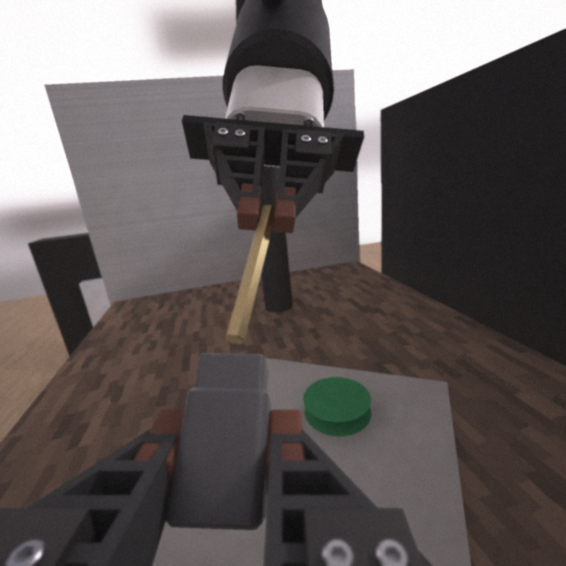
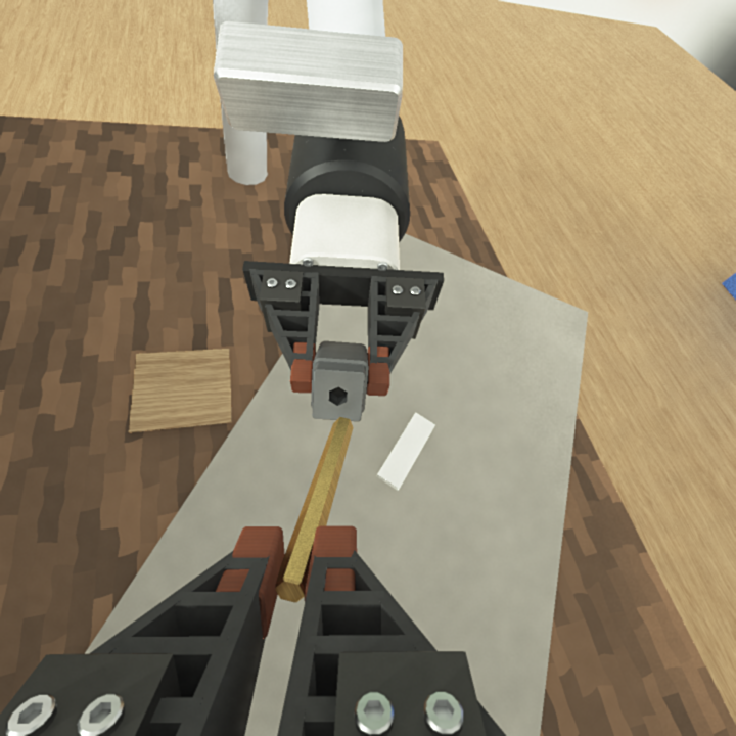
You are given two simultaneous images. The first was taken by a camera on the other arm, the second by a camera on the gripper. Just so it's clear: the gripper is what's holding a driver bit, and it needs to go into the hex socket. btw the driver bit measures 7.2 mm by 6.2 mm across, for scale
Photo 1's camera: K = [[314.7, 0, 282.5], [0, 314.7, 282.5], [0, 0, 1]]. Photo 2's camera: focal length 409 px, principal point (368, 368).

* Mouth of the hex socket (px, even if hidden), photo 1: (236, 363)
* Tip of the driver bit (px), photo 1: (234, 340)
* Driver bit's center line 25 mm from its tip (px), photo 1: (249, 281)
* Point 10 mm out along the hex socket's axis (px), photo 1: (239, 332)
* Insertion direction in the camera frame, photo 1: [-0.03, 0.86, -0.50]
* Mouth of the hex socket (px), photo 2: (338, 396)
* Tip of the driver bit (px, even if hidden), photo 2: (343, 424)
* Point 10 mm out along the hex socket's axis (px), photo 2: (336, 406)
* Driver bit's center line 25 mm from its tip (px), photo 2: (329, 467)
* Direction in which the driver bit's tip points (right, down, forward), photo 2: [0.11, -0.38, 0.92]
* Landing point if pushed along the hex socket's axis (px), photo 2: (344, 413)
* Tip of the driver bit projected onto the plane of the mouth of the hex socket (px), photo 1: (231, 368)

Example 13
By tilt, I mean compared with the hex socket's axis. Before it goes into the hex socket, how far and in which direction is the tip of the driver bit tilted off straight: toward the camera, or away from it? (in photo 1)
4° toward the camera

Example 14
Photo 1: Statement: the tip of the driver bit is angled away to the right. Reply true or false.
false

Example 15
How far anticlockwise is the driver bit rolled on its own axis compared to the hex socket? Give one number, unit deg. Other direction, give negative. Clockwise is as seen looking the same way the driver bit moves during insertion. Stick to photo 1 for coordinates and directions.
+23

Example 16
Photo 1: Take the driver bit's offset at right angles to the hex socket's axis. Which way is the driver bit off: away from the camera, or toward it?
away

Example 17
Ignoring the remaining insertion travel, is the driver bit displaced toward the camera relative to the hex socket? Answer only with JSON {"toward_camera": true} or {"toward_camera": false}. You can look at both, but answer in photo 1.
{"toward_camera": false}

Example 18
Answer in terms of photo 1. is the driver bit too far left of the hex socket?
yes

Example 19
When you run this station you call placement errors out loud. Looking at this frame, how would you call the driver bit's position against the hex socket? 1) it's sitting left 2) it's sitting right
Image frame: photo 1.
1
